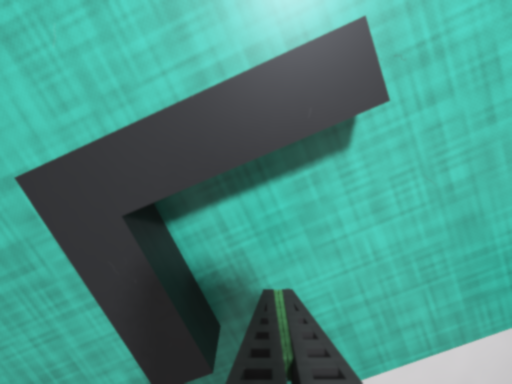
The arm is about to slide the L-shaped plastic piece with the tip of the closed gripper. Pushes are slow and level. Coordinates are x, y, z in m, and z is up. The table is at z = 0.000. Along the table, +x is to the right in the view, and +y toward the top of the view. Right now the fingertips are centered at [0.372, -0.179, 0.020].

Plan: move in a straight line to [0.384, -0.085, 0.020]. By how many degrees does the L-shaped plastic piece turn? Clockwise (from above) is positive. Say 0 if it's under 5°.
-18
